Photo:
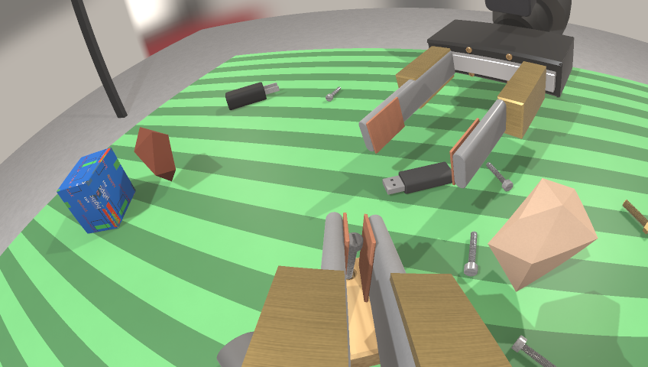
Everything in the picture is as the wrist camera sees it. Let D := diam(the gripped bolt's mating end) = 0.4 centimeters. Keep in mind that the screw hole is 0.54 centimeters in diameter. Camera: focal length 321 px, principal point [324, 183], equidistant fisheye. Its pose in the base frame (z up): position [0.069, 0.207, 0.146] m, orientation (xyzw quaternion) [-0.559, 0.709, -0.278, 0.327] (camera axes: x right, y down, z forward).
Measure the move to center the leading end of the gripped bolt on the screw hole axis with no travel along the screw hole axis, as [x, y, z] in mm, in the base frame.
[1.1, -0.9, 0.0]
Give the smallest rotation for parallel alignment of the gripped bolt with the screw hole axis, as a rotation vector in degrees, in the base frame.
[-11, 3, 0]
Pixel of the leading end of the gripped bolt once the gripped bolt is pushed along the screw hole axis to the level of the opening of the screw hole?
[348, 276]
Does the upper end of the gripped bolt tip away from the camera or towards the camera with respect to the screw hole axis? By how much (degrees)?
2 degrees towards
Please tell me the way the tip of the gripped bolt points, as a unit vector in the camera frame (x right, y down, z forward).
[-0.04, 0.76, 0.65]
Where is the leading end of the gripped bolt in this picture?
[348, 275]
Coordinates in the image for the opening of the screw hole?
[349, 273]
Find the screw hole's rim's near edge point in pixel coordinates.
[350, 278]
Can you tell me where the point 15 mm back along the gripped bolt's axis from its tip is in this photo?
[351, 257]
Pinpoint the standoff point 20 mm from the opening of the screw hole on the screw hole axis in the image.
[345, 248]
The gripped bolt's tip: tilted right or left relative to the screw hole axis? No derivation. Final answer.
left
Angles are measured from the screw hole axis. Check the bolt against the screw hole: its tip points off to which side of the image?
Left
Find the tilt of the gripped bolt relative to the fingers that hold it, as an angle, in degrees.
62
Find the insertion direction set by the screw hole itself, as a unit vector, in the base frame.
[0.00, 0.00, -1.00]
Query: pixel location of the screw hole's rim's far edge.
[348, 269]
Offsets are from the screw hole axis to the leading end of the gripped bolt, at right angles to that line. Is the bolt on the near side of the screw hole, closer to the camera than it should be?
Yes
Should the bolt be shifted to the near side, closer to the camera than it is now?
No
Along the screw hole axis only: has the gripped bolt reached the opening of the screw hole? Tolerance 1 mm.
yes
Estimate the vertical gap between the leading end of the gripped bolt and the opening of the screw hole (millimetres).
0.5
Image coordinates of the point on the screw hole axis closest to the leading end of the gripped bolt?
[349, 273]
